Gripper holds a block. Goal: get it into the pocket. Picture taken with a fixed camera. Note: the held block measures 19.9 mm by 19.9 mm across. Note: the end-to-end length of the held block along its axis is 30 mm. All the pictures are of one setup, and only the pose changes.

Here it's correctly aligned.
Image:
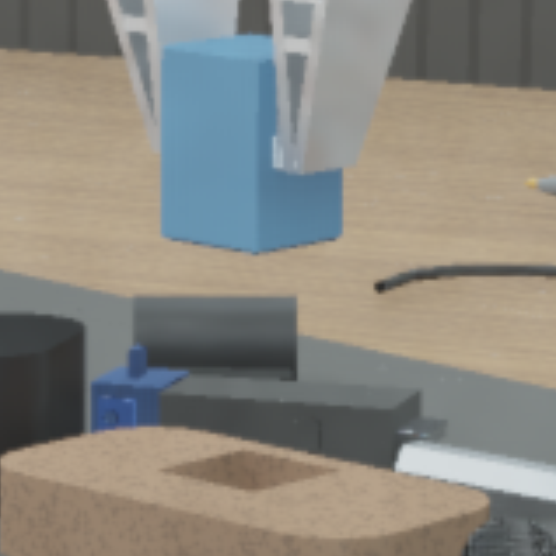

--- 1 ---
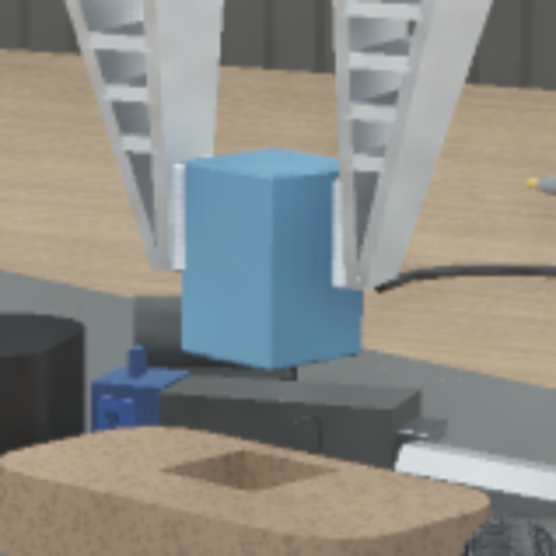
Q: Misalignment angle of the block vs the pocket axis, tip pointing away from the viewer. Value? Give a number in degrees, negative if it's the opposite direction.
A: 0
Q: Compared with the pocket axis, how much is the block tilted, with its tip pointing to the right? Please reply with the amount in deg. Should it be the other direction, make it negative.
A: 0

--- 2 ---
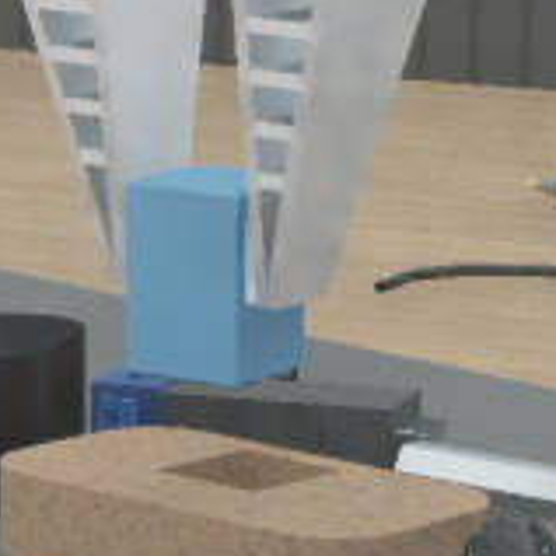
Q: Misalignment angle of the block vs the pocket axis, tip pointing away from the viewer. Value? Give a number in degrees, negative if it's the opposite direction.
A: 0
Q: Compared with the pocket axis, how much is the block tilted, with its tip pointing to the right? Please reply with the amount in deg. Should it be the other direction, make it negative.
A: 0

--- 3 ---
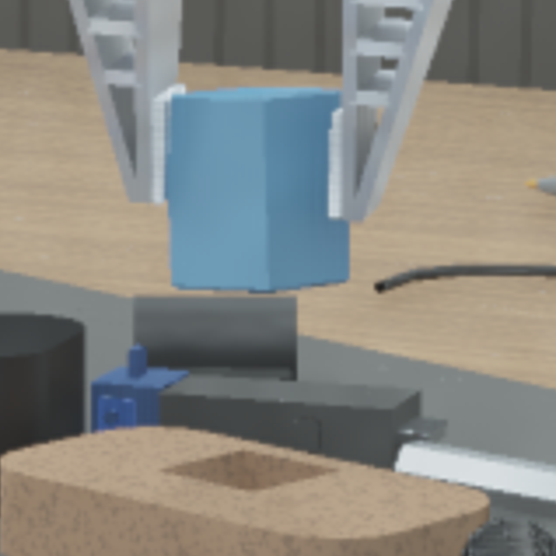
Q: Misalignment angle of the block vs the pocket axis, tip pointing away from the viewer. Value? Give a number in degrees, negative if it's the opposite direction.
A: -5
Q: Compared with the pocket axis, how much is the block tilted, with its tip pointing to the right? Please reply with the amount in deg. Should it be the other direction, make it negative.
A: 2

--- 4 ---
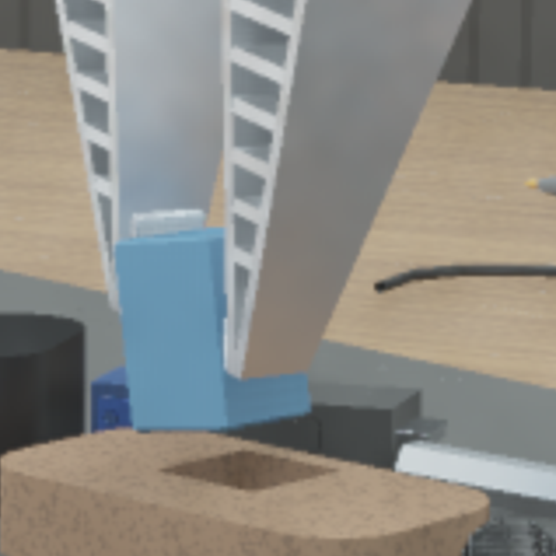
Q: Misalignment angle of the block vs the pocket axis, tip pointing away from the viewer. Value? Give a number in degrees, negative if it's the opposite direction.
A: -7
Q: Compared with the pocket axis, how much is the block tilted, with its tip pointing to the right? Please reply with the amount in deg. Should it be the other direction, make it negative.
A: 6
